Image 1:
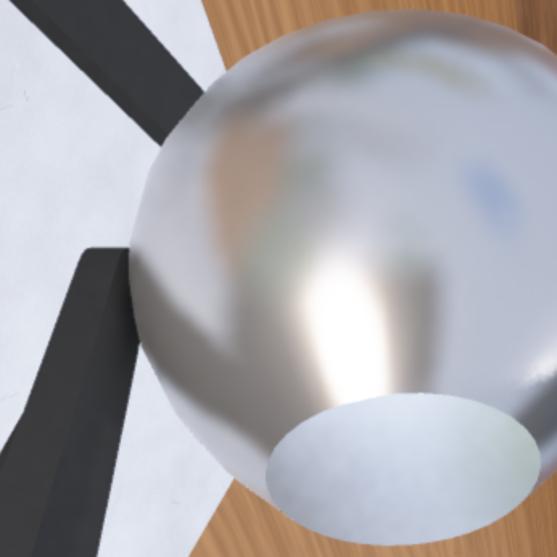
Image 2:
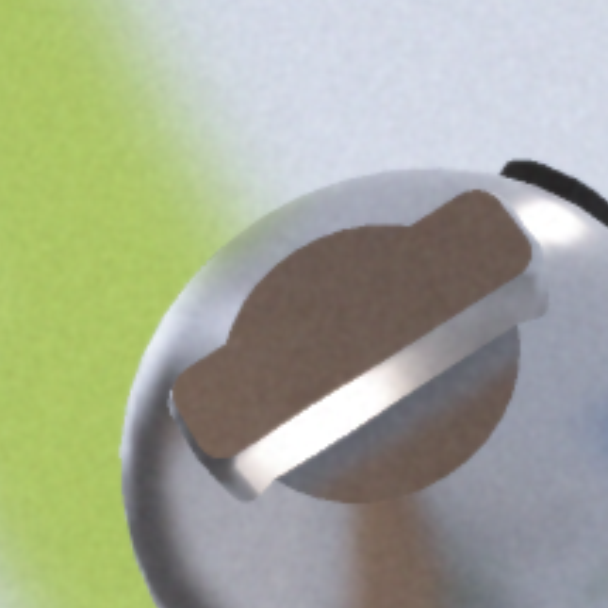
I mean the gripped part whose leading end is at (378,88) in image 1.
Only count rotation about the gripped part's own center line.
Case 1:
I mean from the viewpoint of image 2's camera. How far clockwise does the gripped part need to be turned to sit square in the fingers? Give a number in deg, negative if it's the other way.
-27

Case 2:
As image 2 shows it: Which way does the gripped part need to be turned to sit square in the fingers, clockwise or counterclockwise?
counterclockwise
